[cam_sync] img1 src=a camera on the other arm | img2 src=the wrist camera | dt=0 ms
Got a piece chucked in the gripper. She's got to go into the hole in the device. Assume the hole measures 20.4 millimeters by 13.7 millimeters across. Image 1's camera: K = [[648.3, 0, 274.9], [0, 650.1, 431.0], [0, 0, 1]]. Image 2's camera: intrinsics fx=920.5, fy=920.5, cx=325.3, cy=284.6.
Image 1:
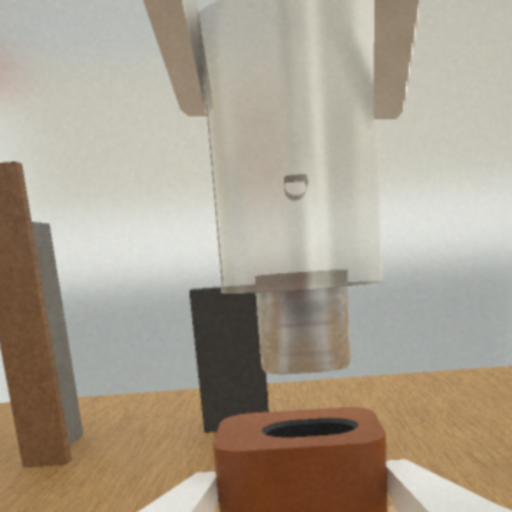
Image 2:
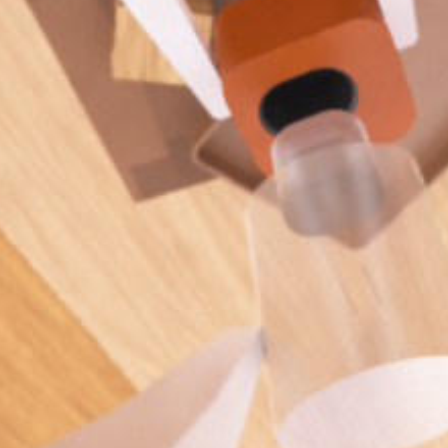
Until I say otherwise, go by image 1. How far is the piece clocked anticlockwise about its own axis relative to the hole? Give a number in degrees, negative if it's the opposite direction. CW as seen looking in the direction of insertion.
0

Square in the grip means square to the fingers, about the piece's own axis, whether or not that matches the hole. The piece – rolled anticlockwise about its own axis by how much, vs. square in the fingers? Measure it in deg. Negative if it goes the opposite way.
14
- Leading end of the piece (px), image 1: (306, 368)
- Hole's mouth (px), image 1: (309, 427)
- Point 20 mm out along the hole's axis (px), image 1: (304, 339)
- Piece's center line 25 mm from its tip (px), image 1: (299, 252)
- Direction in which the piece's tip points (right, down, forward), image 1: [0.07, 0.96, 0.26]
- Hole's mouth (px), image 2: (308, 104)
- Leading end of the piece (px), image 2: (317, 141)
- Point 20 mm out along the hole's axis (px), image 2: (322, 159)
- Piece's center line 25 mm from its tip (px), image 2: (337, 219)
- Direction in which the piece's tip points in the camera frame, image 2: [-0.15, -0.69, 0.71]
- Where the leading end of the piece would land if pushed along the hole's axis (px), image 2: (308, 104)
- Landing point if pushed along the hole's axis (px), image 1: (309, 427)
